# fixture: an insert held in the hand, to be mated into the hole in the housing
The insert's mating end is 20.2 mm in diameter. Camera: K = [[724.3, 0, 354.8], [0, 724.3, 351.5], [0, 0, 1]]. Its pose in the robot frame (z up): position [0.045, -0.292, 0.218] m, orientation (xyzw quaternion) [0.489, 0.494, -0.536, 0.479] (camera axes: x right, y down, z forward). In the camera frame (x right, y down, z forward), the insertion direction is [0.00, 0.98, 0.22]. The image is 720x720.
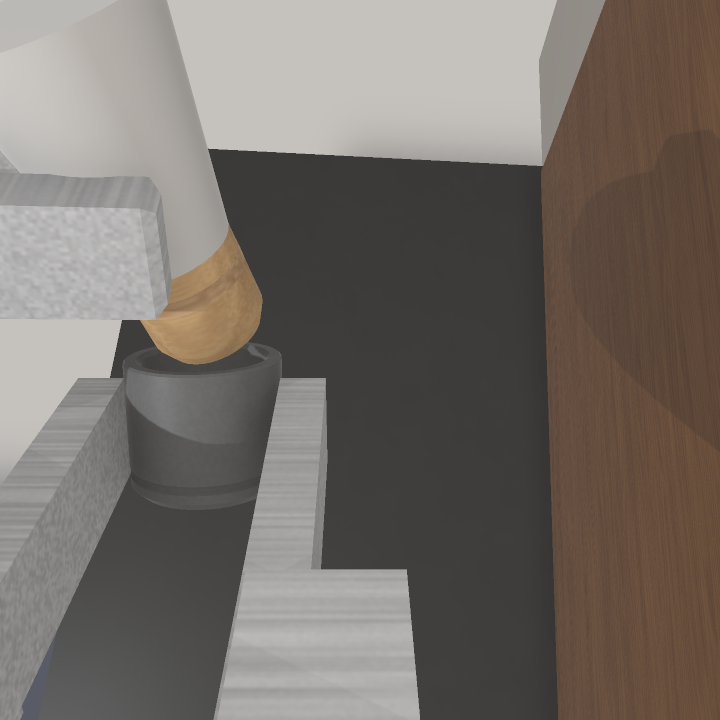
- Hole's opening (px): [203, 356]
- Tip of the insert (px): [215, 330]
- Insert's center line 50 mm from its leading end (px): [65, 54]
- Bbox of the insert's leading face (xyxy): [170, 298, 259, 364]
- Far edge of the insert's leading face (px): [206, 305]
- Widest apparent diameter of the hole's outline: 125 px
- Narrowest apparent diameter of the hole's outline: 27 px
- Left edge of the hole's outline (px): [140, 358]
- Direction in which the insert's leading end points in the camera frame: [0.27, 0.71, 0.65]
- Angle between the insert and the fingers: 71°
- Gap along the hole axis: 5 mm
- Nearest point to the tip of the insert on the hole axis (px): [202, 329]
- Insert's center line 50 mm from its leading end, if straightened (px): [202, 26]
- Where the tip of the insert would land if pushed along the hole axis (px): [216, 356]
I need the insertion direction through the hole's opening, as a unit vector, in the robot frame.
[0.96, -0.27, -0.05]
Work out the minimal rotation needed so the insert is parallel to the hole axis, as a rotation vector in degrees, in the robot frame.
[-3, -15, 30]
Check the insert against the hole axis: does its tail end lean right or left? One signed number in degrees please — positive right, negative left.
-21
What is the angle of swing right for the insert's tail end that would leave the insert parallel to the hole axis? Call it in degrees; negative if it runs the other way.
21
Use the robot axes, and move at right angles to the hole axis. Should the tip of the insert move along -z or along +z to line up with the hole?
+z
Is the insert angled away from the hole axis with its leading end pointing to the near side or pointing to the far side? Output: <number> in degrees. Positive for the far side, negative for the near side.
27
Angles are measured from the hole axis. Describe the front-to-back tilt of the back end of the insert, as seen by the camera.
Leaning toward the camera
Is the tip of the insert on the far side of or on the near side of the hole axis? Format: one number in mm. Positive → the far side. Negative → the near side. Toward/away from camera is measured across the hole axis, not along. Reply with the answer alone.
-1
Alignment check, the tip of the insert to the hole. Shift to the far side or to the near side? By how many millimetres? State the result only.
Far side, 1 mm
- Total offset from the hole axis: 2 mm
